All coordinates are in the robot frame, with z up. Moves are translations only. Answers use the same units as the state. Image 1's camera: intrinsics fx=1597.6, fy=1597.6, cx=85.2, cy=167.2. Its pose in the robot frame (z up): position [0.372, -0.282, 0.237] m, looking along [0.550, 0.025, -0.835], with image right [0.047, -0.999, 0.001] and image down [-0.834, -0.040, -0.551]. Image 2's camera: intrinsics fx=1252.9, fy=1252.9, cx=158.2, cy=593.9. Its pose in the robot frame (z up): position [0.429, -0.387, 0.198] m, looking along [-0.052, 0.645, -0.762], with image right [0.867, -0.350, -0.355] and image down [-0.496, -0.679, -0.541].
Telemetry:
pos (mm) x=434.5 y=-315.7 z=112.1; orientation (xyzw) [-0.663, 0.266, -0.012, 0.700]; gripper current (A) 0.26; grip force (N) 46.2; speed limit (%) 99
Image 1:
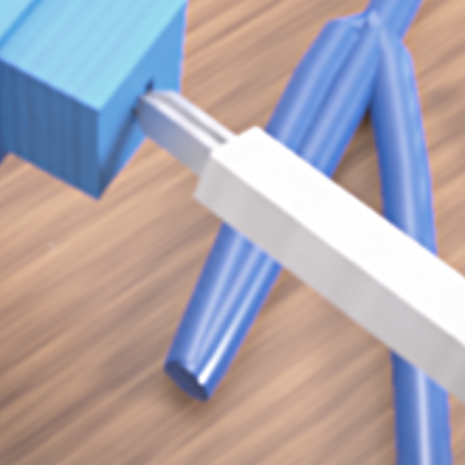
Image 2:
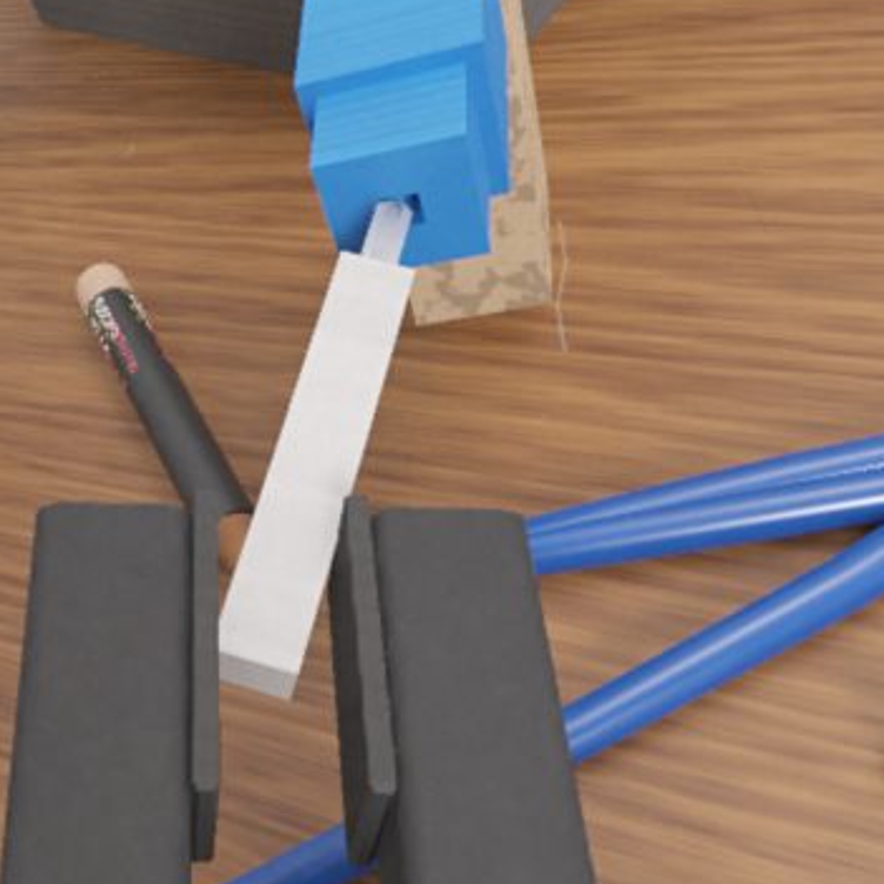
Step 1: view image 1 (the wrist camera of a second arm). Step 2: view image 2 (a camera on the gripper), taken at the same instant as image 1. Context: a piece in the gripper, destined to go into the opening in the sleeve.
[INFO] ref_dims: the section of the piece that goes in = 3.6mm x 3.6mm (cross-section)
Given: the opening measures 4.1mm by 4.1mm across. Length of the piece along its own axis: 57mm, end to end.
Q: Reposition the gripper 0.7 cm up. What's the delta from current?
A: x=0.0 y=0.0 z=7.0
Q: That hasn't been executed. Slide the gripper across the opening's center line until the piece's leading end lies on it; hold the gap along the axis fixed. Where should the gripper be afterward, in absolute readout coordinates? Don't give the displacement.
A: x=434.9 y=-316.0 z=111.1
